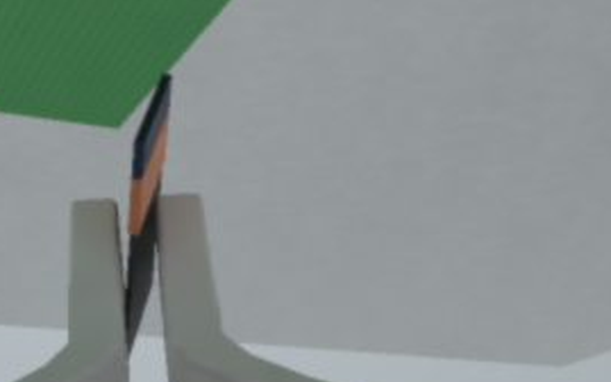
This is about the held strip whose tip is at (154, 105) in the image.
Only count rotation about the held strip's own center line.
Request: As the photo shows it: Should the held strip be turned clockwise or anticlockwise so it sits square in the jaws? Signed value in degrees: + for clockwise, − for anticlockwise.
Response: -16

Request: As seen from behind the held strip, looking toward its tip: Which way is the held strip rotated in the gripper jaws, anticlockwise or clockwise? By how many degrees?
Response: 16° anticlockwise

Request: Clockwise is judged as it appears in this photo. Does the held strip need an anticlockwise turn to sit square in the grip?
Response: Yes

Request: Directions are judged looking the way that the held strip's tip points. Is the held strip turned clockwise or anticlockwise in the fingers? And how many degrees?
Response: 16° anticlockwise
